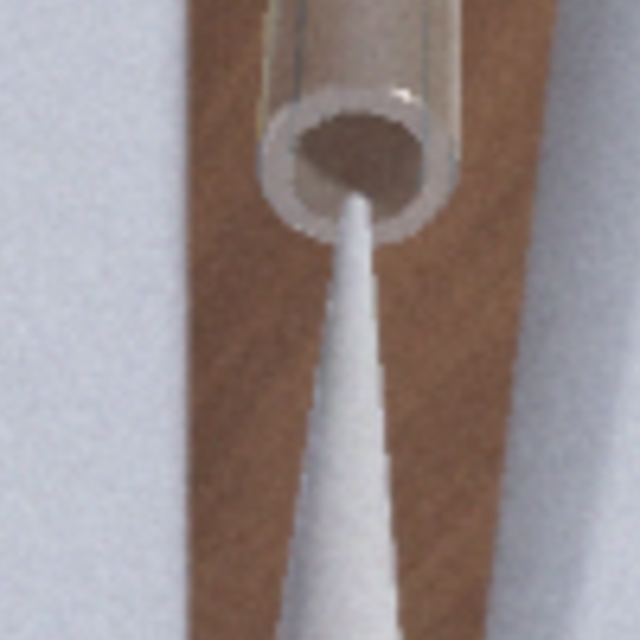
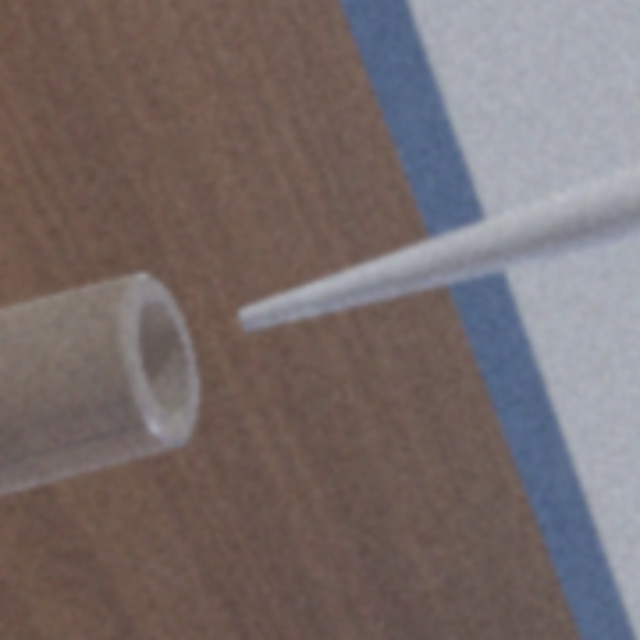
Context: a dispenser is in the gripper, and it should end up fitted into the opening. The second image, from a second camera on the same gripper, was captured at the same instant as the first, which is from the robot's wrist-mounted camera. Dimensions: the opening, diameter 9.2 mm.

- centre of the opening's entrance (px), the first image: (357, 170)
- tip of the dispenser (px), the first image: (355, 206)
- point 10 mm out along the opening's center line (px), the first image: (353, 271)
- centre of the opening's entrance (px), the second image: (164, 358)
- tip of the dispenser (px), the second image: (244, 319)
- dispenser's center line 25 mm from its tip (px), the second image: (569, 223)
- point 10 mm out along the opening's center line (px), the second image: (299, 322)
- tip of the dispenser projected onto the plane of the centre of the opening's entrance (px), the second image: (149, 344)
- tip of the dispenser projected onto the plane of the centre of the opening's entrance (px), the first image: (358, 136)

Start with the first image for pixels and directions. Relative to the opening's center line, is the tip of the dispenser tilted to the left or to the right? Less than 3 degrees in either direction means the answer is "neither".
neither

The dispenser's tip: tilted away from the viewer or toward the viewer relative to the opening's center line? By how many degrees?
away, 3.6 degrees

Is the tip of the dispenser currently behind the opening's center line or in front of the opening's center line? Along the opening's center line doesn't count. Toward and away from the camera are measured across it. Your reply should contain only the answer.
in front
